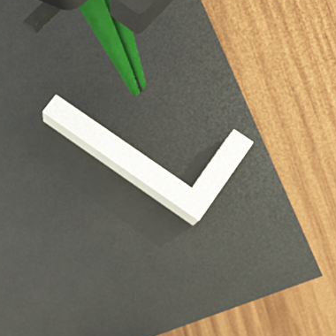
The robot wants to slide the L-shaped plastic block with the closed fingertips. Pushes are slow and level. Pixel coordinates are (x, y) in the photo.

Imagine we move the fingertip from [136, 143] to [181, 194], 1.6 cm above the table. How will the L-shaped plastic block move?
It slides along with almost no turn.
